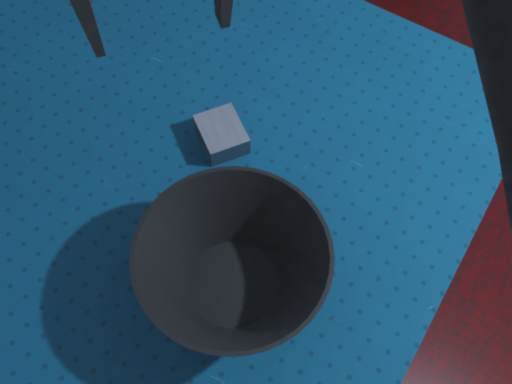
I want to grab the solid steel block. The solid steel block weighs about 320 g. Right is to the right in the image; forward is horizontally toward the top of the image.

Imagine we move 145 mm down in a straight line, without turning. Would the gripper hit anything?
No
